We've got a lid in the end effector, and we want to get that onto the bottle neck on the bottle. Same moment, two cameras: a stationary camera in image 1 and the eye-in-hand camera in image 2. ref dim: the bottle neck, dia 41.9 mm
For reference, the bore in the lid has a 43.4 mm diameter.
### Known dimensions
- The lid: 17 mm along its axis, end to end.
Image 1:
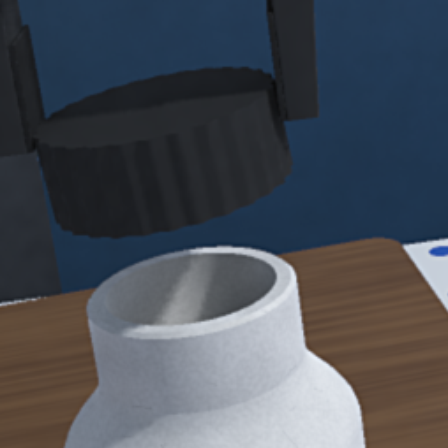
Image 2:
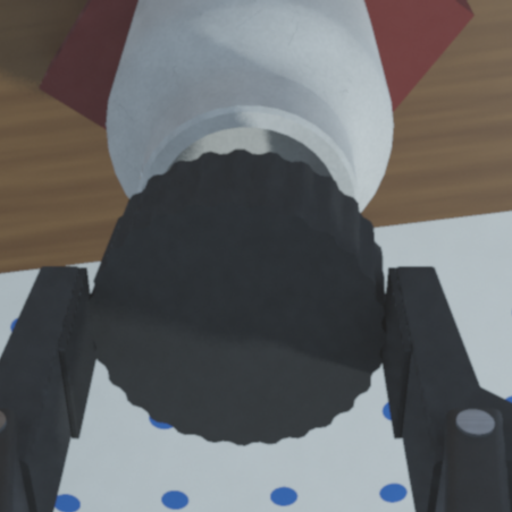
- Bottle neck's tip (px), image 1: (191, 287)
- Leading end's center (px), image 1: (174, 188)
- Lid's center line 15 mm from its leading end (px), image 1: (157, 116)
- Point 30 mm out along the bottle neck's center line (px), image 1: (169, 145)
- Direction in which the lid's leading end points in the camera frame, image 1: [0.19, 0.95, 0.26]
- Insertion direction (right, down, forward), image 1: [0.12, 0.96, 0.27]
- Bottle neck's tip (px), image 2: (248, 211)
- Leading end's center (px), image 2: (245, 274)
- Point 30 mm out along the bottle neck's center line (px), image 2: (246, 303)
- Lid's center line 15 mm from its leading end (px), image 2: (237, 325)
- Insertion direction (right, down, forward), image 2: [0.00, -0.60, 0.80]
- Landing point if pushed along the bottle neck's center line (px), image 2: (247, 213)
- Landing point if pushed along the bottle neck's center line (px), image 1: (190, 287)
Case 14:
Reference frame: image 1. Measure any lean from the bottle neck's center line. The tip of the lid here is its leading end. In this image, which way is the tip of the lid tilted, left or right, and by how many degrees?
Right, 4.5 degrees
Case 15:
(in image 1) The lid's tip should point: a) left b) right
a
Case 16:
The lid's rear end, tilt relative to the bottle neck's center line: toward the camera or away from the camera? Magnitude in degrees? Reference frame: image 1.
Away, 1.0°
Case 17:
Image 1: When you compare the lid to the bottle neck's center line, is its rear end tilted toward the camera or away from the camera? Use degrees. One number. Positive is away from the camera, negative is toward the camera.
1.0
